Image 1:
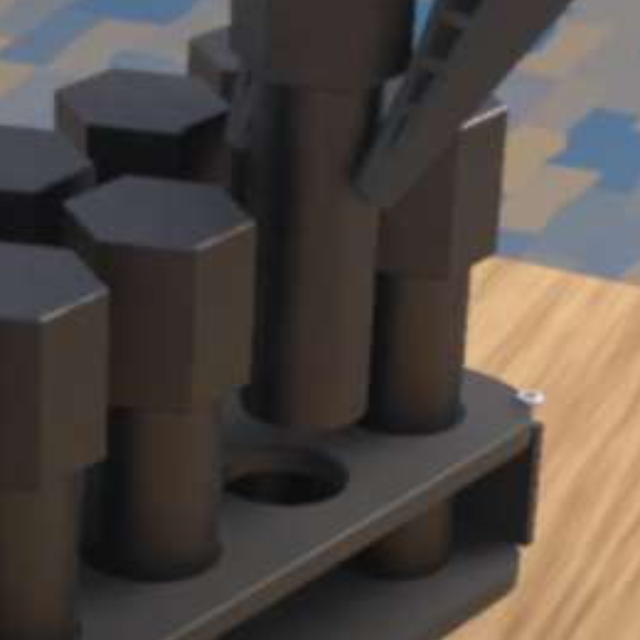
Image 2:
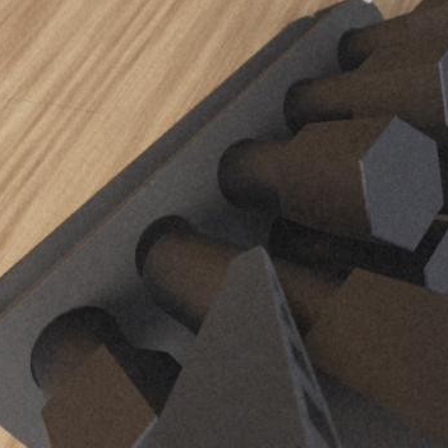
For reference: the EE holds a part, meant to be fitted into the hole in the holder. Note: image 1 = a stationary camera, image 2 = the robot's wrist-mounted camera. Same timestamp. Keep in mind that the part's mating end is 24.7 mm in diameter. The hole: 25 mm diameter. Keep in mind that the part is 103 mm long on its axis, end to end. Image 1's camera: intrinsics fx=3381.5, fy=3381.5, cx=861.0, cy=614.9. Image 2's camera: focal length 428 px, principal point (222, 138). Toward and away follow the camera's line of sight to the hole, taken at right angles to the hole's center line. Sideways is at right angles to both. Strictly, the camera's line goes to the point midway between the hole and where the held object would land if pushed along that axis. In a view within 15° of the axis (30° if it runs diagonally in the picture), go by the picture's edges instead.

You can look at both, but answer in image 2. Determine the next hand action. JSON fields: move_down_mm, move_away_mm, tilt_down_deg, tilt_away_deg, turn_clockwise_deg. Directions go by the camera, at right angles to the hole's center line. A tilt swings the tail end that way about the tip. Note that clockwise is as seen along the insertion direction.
{"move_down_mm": -3.7, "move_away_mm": 2.5, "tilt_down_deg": 0, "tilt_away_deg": 0, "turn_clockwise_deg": 0}

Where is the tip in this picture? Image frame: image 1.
(302, 402)

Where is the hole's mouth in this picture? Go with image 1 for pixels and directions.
(281, 474)

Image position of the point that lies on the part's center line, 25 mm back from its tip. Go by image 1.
(308, 286)

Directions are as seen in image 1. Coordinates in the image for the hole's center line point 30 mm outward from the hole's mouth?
(288, 337)

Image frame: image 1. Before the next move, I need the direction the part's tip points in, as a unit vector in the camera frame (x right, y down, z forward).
[-0.13, 0.87, 0.48]

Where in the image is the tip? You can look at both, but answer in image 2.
(180, 269)

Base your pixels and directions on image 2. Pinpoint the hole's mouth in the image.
(172, 251)

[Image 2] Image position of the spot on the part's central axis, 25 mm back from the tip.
(223, 291)

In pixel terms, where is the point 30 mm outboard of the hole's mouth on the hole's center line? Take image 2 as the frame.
(217, 272)

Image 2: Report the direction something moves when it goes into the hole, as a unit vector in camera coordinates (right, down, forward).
[-0.52, 0.03, 0.85]

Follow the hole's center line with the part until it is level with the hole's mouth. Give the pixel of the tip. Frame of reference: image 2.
(161, 259)

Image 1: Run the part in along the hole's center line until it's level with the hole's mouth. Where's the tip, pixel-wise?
(299, 469)
